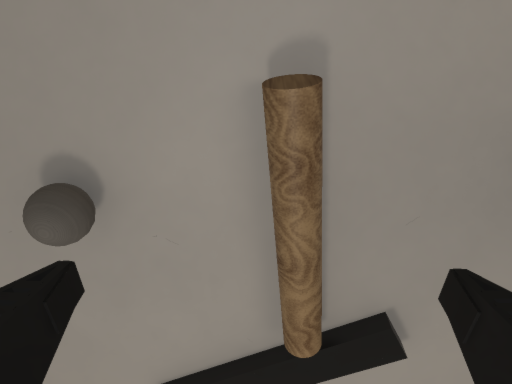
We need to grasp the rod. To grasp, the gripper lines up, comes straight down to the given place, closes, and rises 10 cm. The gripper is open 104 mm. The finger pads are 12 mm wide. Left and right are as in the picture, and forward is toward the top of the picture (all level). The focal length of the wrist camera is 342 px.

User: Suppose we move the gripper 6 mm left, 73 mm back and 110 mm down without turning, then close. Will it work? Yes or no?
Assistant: Yes

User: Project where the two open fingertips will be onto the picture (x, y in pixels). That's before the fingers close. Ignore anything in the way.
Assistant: [175, 237] and [330, 240]

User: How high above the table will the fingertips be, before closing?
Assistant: 15 mm

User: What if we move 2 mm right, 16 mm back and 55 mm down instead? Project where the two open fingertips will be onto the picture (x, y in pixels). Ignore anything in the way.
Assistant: [149, 214] and [382, 218]

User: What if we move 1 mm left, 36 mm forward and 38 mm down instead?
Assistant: [102, 113] and [420, 117]

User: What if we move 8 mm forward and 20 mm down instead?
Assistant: [102, 213] and [421, 219]

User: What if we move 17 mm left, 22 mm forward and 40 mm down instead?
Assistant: [69, 149] and [361, 153]

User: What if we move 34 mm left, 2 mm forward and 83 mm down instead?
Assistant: [88, 150] and [299, 153]

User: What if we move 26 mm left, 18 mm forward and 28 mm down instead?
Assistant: [27, 174] and [340, 179]
